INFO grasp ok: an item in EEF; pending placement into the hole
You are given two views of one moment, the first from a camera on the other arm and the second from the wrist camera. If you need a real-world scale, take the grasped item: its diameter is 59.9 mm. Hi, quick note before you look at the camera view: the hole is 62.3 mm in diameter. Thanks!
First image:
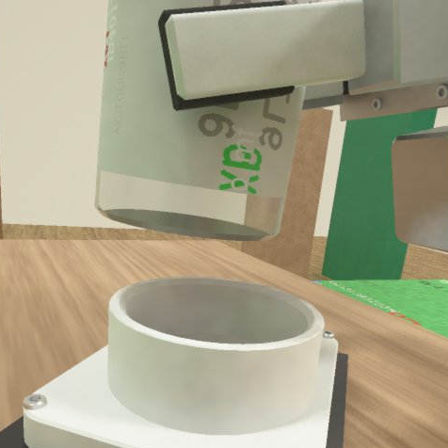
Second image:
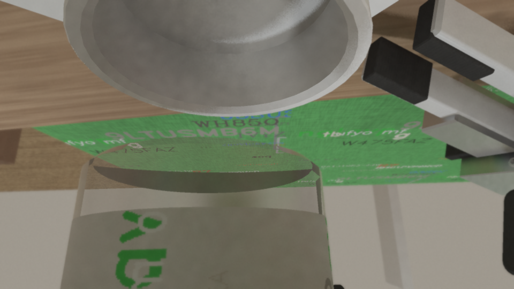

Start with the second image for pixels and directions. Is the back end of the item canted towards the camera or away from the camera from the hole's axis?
towards
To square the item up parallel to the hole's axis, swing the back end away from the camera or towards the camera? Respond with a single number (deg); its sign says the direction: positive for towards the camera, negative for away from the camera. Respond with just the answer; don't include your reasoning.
-3
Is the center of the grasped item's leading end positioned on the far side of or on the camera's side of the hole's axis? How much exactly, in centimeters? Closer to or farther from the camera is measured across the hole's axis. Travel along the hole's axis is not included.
1.2 cm to the far side
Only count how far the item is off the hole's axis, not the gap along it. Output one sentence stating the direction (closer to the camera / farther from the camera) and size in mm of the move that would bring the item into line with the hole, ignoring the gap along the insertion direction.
Move it 12 mm closer to the camera.
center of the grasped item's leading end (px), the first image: [188, 223]
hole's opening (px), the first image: [218, 304]
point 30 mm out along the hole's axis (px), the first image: [226, 217]
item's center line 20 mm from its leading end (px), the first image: [196, 161]
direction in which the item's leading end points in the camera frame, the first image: [-0.15, 0.96, 0.24]
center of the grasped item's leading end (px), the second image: [208, 174]
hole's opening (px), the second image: [225, 65]
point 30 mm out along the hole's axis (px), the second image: [225, 178]
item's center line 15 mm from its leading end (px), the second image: [206, 231]
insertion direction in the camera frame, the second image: [-0.03, -0.96, 0.29]
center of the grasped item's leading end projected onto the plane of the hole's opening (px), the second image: [210, 85]
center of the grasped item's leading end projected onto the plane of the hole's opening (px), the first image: [183, 299]
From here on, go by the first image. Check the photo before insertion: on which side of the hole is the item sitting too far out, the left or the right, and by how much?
The left, 12 mm
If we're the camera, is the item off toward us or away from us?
away from us
